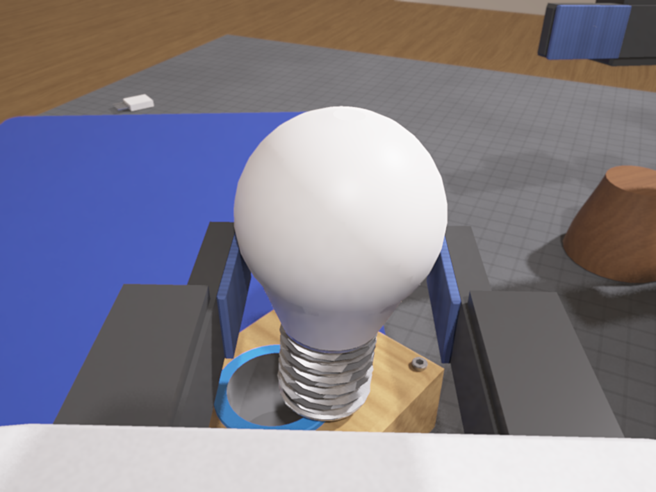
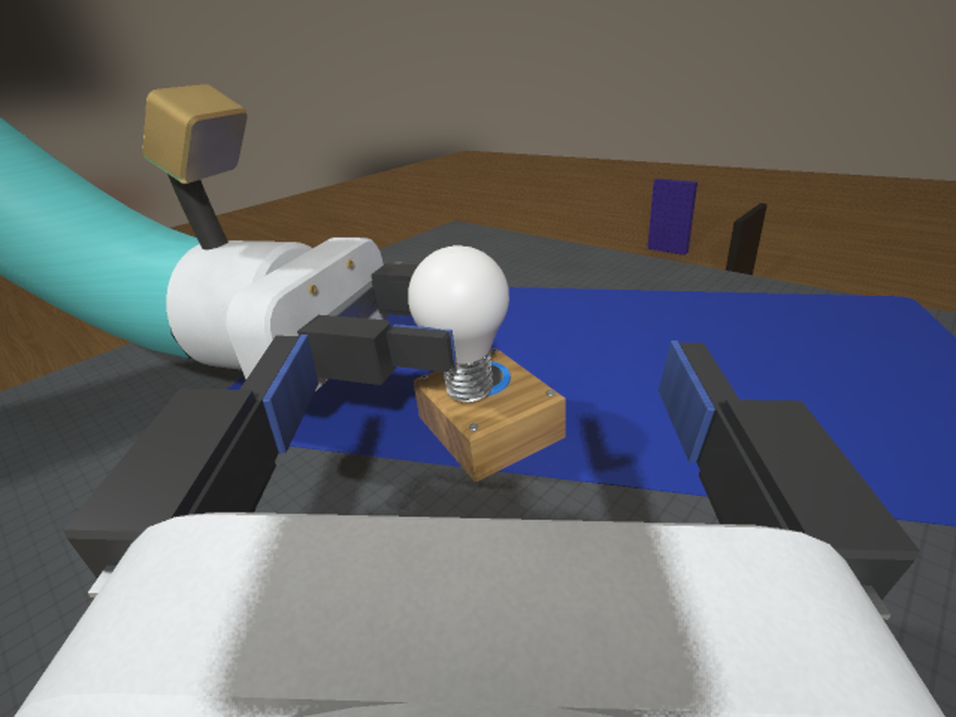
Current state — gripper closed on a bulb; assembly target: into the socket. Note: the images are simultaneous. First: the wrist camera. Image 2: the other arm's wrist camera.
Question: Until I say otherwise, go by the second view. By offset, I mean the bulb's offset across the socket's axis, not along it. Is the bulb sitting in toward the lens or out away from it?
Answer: in
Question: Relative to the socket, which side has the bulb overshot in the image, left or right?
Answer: Left
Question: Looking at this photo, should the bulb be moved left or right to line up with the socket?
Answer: It should be moved right.
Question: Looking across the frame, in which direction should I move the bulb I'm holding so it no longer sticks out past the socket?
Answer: To the right.
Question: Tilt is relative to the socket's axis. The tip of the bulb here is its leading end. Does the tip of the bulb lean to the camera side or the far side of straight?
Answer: It leans to the far side, by 4°.
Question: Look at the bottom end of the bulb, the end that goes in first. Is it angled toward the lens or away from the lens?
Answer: away
